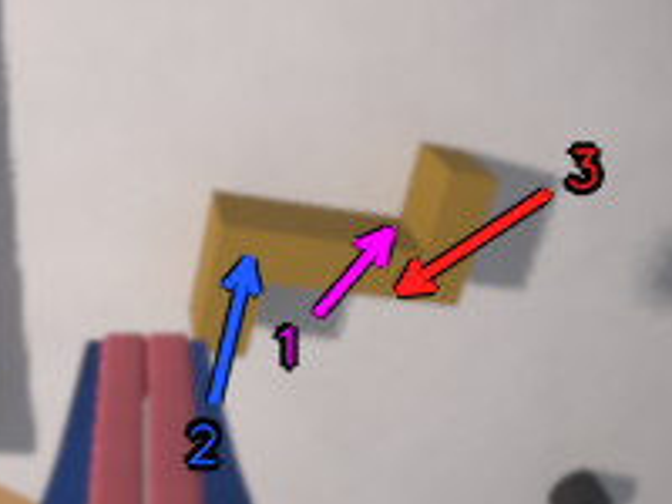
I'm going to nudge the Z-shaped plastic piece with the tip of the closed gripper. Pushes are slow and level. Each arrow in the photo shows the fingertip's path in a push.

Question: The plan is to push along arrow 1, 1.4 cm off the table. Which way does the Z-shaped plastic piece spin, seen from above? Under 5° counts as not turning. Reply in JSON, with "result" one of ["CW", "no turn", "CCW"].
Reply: {"result": "CCW"}
